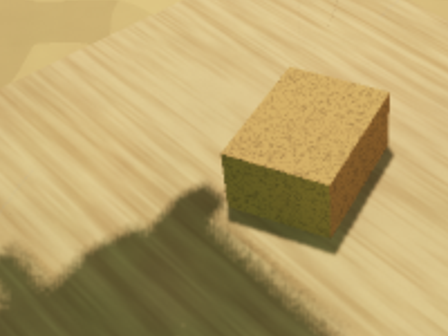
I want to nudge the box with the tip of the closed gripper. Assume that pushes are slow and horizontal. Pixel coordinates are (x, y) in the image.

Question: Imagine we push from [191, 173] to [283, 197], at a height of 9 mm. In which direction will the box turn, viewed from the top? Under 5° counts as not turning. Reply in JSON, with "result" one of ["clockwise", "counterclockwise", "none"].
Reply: {"result": "counterclockwise"}

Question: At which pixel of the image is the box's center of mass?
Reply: [309, 148]

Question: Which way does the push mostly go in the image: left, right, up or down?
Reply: right
